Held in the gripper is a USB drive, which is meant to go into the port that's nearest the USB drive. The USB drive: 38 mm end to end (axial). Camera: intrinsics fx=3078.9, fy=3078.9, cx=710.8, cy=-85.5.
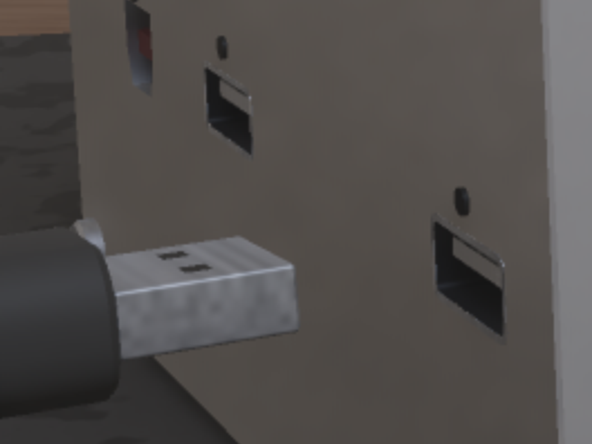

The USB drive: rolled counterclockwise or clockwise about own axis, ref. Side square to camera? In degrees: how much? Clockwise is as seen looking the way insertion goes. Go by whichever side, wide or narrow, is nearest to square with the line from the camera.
12.2° clockwise

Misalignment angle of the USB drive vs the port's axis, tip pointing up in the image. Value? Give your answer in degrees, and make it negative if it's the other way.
0.0

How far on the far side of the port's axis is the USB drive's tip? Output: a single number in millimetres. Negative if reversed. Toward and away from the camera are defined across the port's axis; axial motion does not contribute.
-0.7

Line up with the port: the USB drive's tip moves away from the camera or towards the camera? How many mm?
0.7 mm away

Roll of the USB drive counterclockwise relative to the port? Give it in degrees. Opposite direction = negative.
5.2
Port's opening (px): (468, 277)
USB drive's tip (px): (270, 282)
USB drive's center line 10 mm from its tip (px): (121, 306)
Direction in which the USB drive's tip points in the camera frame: [0.90, -0.10, 0.42]
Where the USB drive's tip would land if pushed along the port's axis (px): (467, 251)
